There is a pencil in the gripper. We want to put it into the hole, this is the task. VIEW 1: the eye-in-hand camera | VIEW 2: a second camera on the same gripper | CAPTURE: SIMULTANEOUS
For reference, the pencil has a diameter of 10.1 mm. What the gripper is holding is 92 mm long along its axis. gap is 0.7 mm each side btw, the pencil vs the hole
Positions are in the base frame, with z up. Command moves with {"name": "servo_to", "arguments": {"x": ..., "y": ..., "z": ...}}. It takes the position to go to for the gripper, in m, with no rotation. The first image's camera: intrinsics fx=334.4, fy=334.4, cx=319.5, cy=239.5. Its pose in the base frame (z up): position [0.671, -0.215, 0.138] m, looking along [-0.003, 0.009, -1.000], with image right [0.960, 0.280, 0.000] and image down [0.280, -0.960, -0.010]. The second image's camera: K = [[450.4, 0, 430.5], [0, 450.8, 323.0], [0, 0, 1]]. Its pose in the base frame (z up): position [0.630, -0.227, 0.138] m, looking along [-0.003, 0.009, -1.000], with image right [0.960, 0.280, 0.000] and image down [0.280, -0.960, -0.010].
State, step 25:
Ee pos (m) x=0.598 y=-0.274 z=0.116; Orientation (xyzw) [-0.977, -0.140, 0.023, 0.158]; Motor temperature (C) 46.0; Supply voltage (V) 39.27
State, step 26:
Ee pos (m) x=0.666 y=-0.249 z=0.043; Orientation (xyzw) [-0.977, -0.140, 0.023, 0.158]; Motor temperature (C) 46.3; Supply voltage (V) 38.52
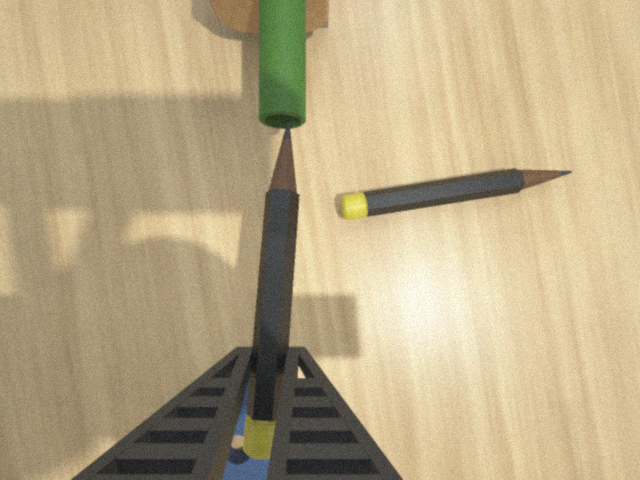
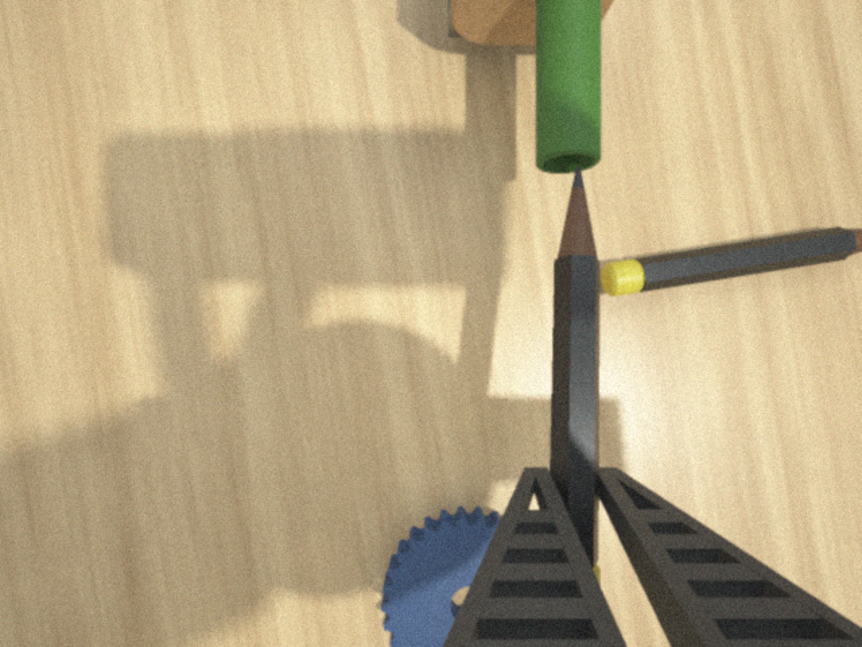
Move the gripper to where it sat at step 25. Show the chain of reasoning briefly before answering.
Now at x=0.666 y=-0.249 z=0.043
Move by x=-0.068 y=-0.025 z=0.073
x: 0.666 - 0.068 = 0.598
y: -0.249 - 0.025 = -0.274
z: 0.043 + 0.073 = 0.116
Final answer: {"name": "servo_to", "arguments": {"x": 0.598, "y": -0.274, "z": 0.116}}

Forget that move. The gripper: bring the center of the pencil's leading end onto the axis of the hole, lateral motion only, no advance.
{"name": "servo_to", "arguments": {"x": 0.664, "y": -0.250, "z": 0.042}}

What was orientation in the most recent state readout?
[-0.977, -0.140, 0.023, 0.158]

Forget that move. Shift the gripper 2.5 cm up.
{"name": "servo_to", "arguments": {"x": 0.666, "y": -0.249, "z": 0.068}}
